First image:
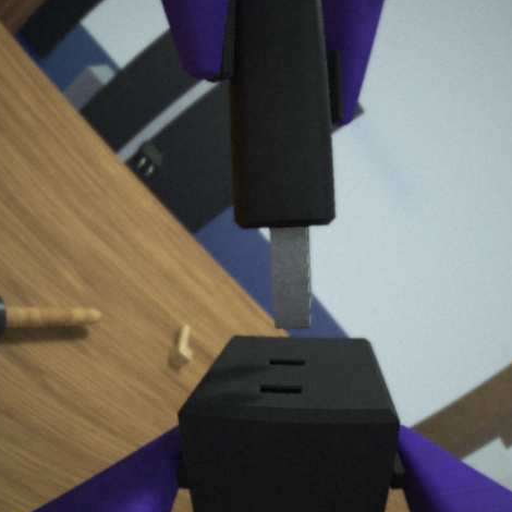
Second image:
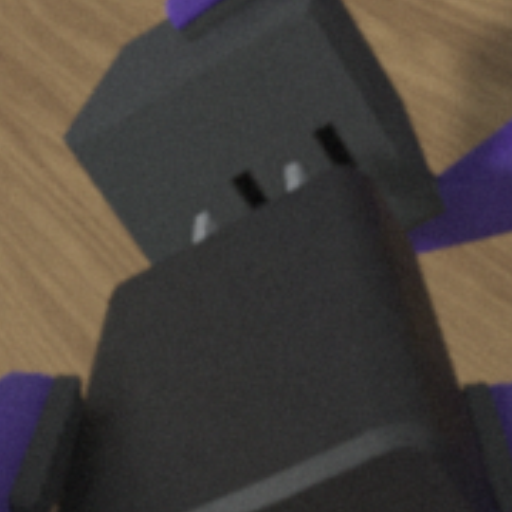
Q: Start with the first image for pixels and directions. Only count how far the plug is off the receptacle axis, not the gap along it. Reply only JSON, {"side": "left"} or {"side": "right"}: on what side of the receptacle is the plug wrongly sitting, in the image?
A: {"side": "right"}

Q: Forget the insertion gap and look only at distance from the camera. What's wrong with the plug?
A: Too far from the camera.

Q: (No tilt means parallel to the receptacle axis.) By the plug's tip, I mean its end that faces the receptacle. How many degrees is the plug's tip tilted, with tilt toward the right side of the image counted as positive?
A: 2.5°

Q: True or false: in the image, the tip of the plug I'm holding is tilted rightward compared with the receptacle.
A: True

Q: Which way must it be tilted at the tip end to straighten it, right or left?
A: left
